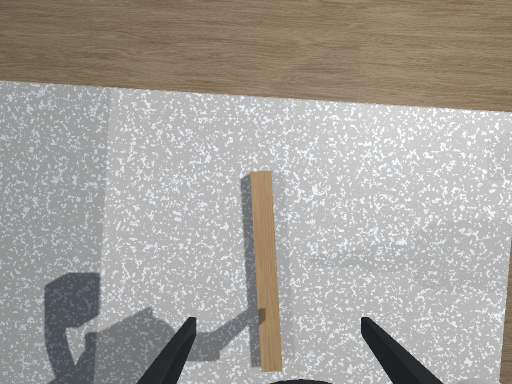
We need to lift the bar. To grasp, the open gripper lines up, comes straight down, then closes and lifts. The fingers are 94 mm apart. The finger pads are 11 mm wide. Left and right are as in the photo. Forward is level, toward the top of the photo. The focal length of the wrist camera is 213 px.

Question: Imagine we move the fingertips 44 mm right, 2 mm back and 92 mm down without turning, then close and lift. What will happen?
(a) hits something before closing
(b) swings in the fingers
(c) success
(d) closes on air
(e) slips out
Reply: a
